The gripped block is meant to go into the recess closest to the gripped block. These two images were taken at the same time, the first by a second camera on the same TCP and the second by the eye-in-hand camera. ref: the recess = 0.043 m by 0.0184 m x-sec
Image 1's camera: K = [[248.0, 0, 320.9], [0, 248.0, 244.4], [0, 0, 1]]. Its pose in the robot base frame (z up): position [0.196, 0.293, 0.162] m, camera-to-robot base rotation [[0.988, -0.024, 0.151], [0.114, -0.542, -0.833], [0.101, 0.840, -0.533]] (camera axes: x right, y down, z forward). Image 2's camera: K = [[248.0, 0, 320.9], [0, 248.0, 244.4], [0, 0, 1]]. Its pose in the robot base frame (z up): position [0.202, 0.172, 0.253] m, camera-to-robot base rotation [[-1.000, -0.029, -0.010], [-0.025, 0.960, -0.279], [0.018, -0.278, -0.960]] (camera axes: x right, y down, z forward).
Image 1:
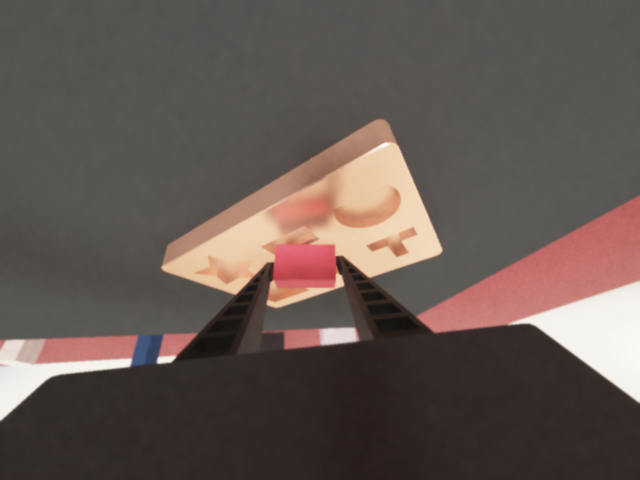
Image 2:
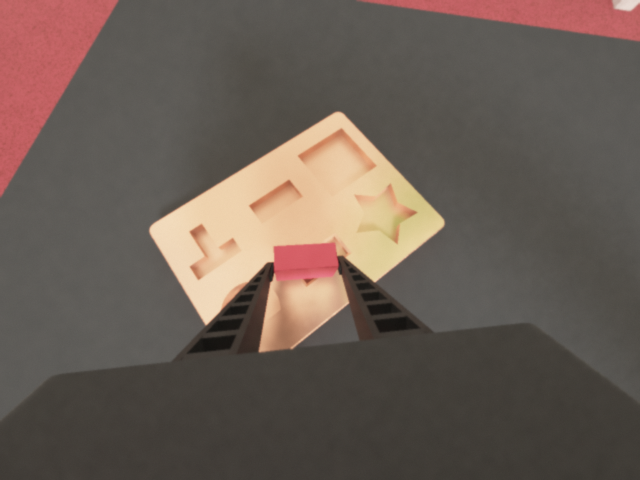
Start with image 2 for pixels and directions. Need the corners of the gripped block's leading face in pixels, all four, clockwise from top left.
(276, 259), (329, 255), (331, 276), (277, 280)
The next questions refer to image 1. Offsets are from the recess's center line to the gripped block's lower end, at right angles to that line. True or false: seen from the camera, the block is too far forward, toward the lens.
True
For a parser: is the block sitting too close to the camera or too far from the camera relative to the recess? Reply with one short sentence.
It is too close to the camera.
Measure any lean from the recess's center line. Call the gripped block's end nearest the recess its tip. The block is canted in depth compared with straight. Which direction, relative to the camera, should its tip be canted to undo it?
Away from the camera
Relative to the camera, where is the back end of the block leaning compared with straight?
Away from the camera
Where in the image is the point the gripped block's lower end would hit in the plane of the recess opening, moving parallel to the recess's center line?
(305, 236)
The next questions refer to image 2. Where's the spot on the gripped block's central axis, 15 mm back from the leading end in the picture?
(305, 261)
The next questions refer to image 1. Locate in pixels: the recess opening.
(288, 243)
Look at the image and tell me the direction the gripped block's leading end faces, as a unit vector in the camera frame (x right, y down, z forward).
[0.01, -0.89, 0.46]
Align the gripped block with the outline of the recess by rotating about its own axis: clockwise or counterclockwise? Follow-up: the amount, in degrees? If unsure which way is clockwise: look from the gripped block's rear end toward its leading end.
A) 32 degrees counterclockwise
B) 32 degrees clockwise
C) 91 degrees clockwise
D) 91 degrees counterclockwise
A
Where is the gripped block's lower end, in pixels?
(306, 249)
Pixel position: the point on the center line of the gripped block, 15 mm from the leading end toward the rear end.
(305, 268)
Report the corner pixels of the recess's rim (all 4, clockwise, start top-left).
(260, 248), (303, 228), (317, 238), (275, 257)
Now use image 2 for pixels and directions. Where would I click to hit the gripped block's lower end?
(304, 267)
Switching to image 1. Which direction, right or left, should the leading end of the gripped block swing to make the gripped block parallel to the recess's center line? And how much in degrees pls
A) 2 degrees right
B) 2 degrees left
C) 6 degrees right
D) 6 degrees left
D
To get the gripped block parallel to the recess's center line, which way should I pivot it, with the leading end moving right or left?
Left
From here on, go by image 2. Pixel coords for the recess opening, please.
(321, 258)
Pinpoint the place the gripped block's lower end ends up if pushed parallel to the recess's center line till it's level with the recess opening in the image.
(304, 270)
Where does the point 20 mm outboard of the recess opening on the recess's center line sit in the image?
(321, 252)
